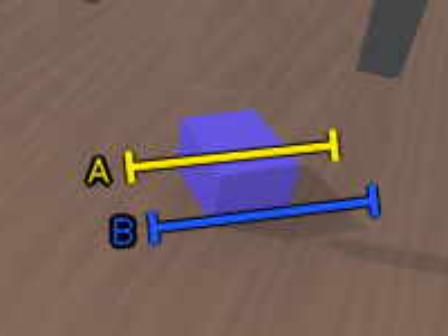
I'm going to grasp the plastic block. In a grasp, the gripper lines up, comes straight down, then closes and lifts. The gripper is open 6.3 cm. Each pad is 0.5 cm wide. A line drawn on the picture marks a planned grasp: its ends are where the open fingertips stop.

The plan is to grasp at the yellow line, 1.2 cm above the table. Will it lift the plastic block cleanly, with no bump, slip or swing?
Yes
